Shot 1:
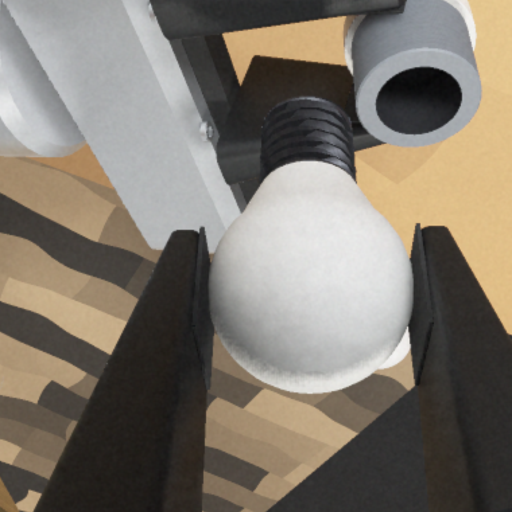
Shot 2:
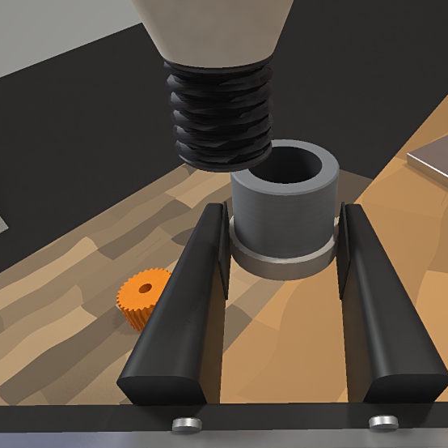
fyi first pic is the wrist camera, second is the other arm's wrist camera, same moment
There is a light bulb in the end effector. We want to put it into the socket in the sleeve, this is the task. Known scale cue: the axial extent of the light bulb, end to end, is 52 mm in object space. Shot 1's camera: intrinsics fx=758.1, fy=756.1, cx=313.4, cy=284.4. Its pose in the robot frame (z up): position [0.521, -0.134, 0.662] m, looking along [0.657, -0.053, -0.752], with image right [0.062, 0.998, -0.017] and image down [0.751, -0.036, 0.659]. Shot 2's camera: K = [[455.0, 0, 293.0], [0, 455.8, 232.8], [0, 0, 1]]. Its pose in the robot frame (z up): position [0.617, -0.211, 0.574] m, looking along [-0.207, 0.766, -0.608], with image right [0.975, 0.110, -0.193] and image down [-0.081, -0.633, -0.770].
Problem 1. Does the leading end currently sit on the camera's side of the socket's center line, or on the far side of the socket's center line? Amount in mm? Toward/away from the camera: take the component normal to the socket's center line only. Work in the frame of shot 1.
camera's side, 9.2 mm
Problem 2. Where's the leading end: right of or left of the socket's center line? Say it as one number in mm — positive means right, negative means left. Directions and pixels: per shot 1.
-21.8
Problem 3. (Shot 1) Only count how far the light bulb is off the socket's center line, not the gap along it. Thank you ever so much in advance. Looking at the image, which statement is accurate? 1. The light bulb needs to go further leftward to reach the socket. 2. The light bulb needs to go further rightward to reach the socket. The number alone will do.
2
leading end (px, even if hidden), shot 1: (306, 129)
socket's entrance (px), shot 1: (418, 102)
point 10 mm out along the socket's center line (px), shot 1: (424, 136)
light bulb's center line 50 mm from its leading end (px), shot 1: (312, 365)
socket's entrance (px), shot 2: (284, 163)
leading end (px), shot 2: (225, 150)
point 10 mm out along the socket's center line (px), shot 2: (285, 123)
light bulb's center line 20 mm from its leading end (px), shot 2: (215, 27)
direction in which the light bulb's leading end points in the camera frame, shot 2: [-0.02, 0.79, 0.62]
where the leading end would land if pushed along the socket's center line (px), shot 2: (230, 217)
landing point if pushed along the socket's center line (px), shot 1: (305, 78)
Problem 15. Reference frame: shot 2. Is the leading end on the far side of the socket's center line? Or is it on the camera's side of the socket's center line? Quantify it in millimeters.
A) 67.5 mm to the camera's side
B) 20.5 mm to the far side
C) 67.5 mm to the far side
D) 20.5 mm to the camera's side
D
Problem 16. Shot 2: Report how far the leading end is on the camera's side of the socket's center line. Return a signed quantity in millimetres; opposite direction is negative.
+20.5
